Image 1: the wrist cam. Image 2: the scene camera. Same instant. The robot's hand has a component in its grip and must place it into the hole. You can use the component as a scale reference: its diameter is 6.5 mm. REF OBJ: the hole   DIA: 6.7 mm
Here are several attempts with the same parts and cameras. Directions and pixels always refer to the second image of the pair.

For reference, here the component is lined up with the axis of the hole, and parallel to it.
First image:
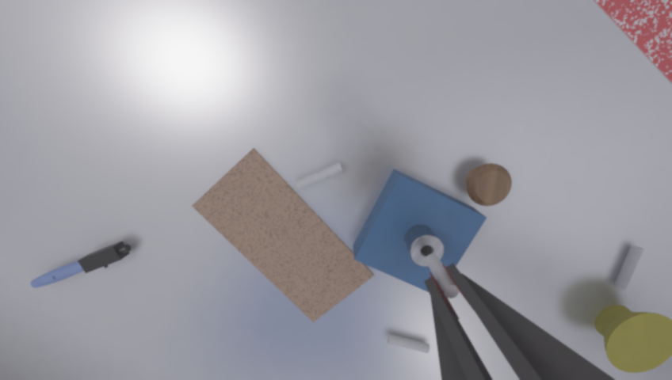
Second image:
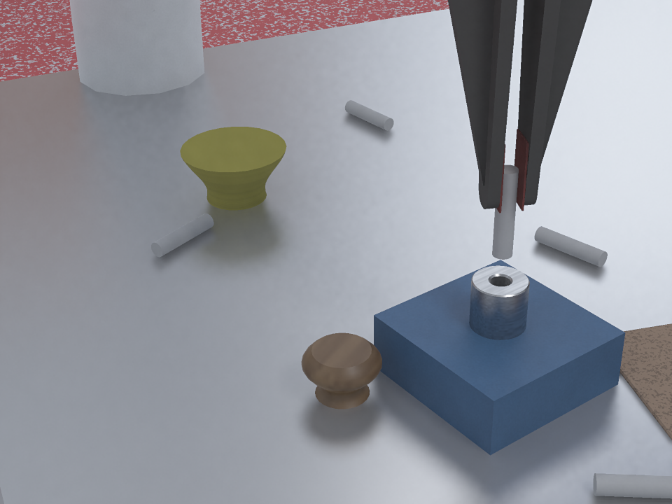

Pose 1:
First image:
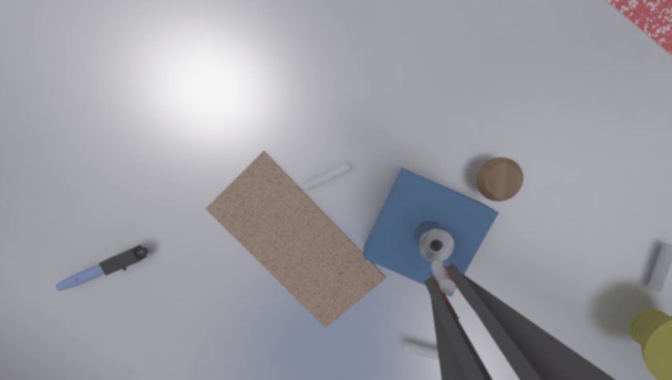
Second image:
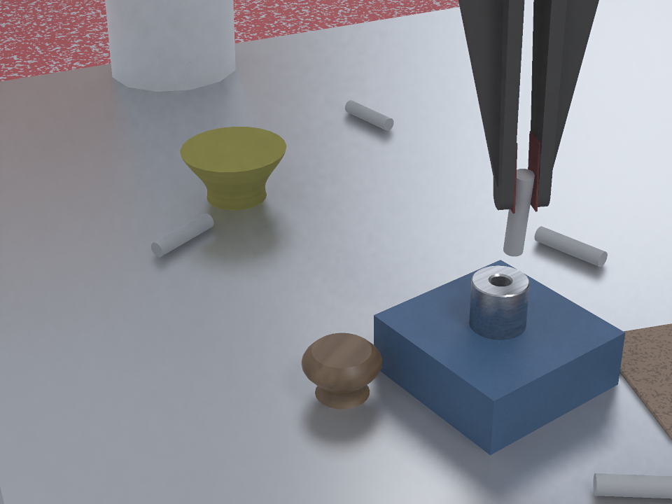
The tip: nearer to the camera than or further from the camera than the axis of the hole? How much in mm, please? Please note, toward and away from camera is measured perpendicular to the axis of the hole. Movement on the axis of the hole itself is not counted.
7.9 mm further

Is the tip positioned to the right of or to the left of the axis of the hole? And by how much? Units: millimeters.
3.4 mm right

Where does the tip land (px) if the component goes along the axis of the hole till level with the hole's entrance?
[511, 268]

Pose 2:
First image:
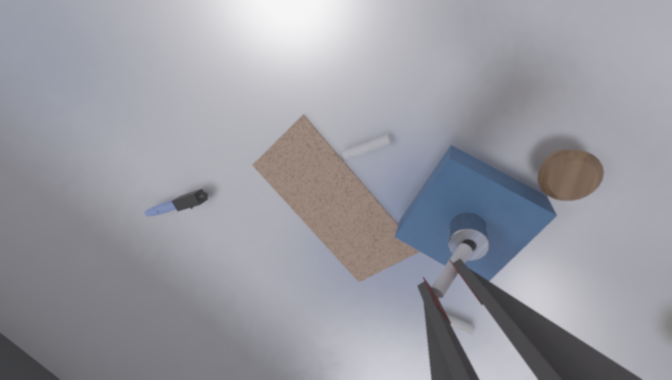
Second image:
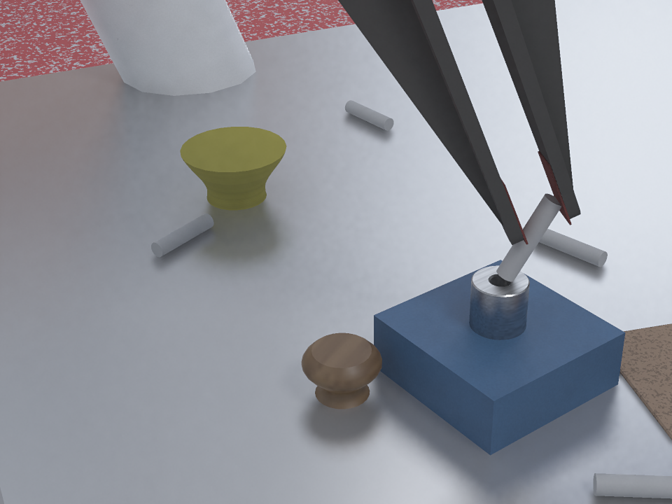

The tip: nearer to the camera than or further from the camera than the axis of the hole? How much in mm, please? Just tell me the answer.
0.5 mm further

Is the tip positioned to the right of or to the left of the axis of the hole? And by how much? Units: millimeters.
1.4 mm right

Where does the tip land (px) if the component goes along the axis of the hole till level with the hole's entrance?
[504, 279]

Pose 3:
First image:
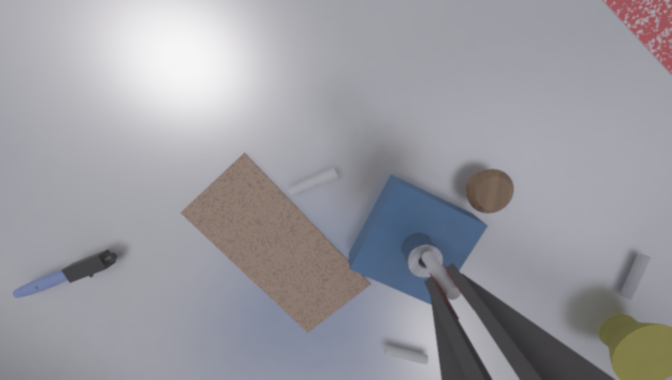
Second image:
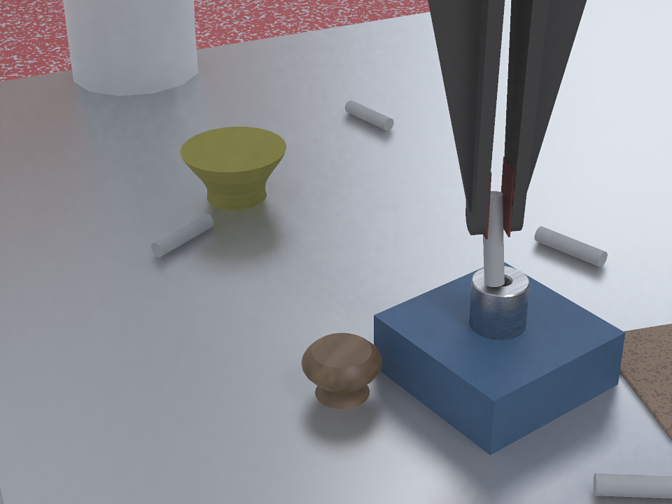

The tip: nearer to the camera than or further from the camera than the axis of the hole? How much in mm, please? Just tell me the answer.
2.8 mm nearer

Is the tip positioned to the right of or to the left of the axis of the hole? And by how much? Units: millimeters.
1.9 mm left

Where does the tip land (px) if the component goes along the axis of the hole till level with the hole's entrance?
[494, 284]

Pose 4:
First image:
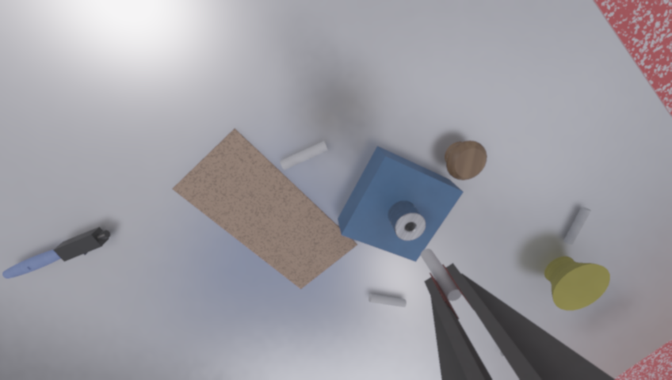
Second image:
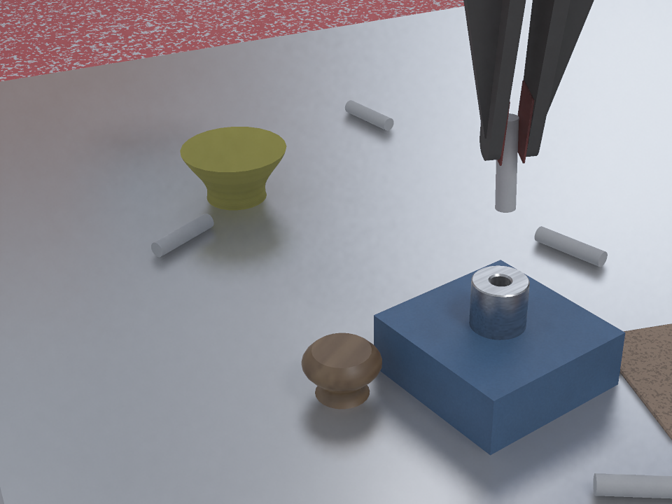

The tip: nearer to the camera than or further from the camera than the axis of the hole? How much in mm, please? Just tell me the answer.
0.0 mm

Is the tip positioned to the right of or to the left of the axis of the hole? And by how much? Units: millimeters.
0.0 mm

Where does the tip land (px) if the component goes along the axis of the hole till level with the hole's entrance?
[500, 280]

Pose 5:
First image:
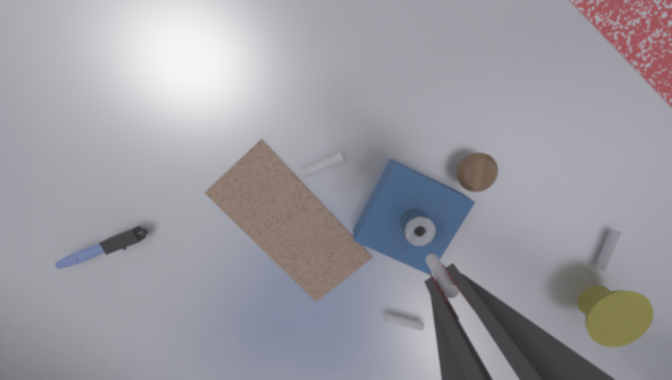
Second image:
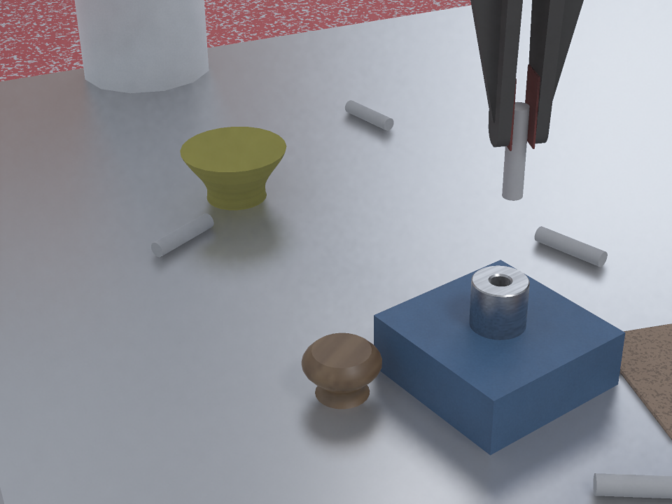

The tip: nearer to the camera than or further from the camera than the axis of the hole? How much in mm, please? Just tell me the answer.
3.2 mm further

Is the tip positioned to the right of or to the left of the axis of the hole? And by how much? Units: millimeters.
1.9 mm right

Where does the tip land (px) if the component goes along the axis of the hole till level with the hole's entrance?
[506, 275]
